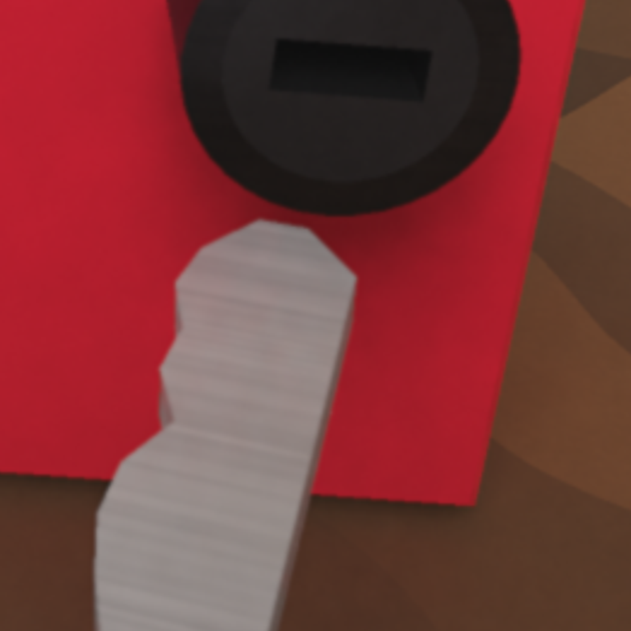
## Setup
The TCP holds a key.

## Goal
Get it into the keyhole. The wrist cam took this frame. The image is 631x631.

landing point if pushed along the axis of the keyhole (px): (256, 131)
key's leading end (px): (282, 246)
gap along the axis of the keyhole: 11.4 mm
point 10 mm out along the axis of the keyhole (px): (383, 165)

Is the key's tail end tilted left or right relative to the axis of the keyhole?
left

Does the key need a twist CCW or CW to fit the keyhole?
It needs a 5° twist CW.

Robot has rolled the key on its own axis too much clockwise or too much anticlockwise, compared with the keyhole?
anticlockwise
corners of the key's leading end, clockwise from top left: (259, 220), (307, 229), (304, 272), (257, 263)
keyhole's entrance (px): (350, 70)
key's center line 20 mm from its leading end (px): (187, 544)

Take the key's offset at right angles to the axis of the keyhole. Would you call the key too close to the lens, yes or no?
No

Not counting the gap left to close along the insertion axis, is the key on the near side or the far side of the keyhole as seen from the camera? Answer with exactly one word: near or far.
far
